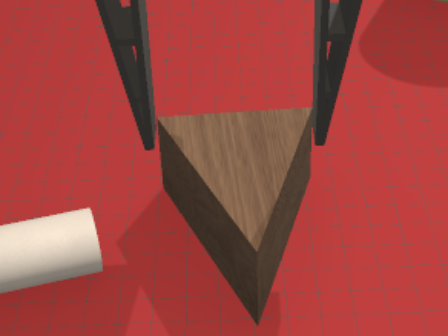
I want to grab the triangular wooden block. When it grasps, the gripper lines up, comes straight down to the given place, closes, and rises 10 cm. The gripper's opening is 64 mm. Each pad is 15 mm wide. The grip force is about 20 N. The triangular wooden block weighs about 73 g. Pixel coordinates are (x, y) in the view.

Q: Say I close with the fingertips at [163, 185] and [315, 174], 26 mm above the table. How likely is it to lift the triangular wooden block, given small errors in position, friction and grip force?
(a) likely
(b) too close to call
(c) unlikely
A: a
